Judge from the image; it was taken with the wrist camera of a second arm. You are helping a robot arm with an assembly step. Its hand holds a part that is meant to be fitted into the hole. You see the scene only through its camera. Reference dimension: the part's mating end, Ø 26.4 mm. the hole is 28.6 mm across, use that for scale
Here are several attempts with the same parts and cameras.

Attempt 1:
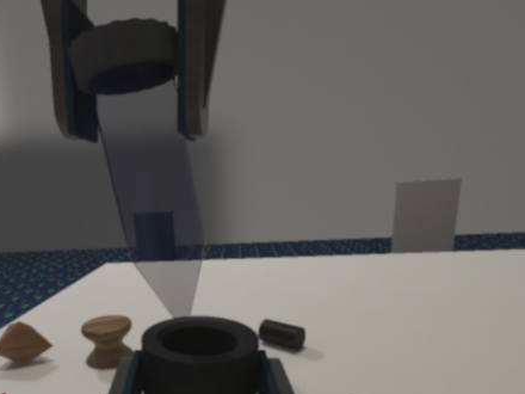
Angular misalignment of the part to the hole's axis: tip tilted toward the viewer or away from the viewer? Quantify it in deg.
1° toward
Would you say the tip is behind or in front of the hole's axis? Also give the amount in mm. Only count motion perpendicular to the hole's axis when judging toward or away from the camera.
2.7 mm in front
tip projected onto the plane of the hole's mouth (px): [181, 339]

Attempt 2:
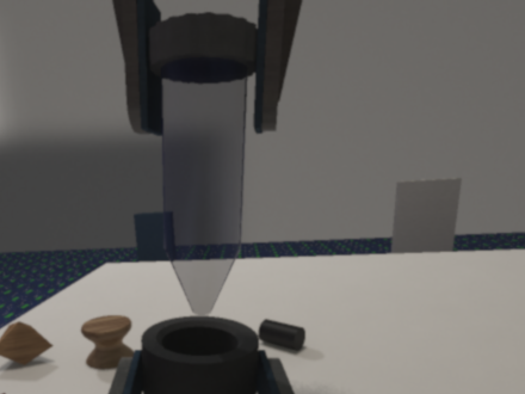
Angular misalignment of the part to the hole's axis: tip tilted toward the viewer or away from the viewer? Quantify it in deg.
0°
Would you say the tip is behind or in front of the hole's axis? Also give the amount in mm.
0.9 mm in front
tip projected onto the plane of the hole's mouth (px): [201, 337]

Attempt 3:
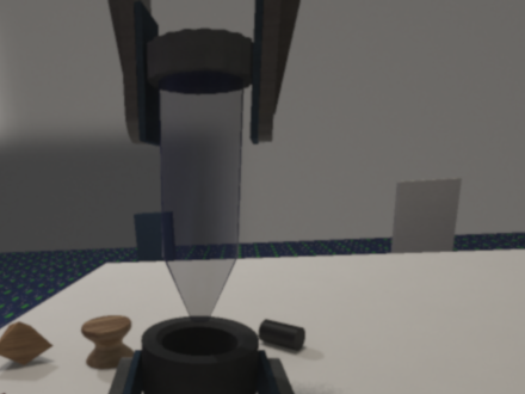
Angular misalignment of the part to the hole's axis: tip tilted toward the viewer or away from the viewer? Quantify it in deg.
0°
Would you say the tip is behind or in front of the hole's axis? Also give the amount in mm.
0.0 mm
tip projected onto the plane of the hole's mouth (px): [199, 336]

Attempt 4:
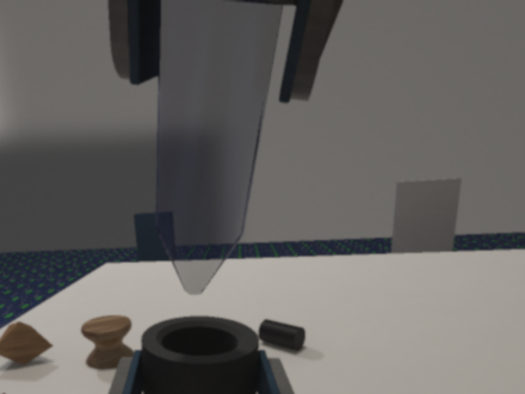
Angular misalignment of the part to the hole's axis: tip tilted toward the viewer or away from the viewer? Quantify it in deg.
21° away
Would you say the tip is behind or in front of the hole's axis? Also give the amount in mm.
7.2 mm in front
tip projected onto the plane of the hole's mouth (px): [193, 344]

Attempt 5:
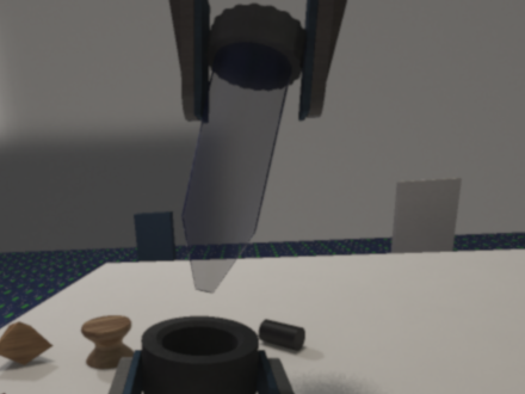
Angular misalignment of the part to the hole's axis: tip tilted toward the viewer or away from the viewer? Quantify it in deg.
13° toward
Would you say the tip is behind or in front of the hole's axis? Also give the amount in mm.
2.9 mm in front
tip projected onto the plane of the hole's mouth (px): [203, 339]

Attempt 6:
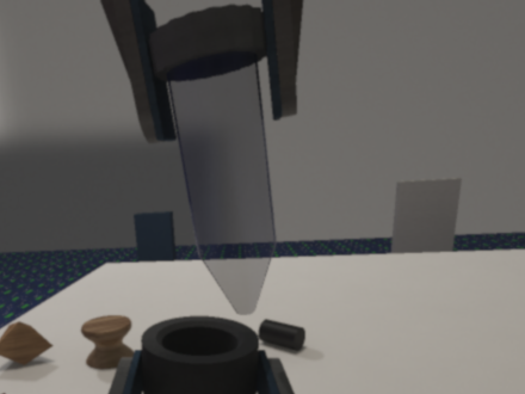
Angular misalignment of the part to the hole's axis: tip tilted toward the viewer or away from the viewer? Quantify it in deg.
4° away
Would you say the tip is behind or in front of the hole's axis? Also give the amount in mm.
1.3 mm in front
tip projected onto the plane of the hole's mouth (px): [244, 339]

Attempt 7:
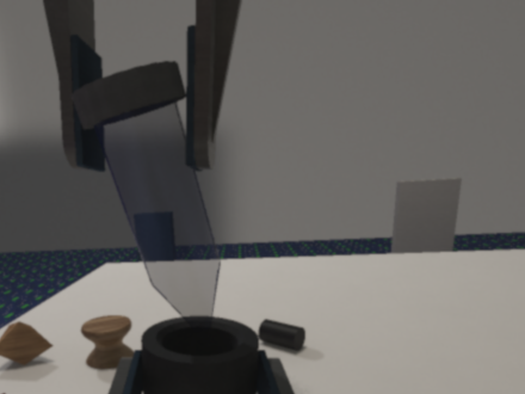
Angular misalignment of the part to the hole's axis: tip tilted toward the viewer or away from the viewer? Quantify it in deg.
8° away
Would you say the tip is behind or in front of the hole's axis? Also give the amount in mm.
6.1 mm behind
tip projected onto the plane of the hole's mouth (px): [202, 329]

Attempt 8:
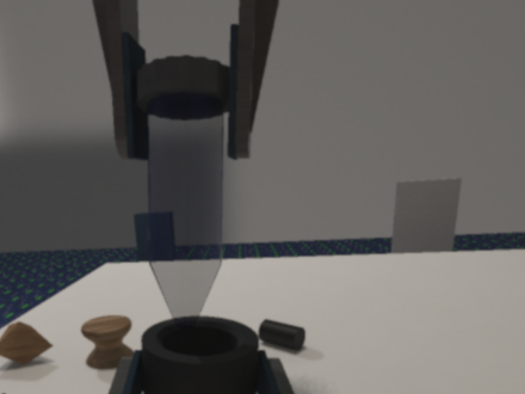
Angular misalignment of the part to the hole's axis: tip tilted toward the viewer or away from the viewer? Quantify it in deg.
8° toward
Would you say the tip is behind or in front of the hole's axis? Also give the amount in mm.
1.8 mm behind
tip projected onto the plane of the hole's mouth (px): [185, 334]
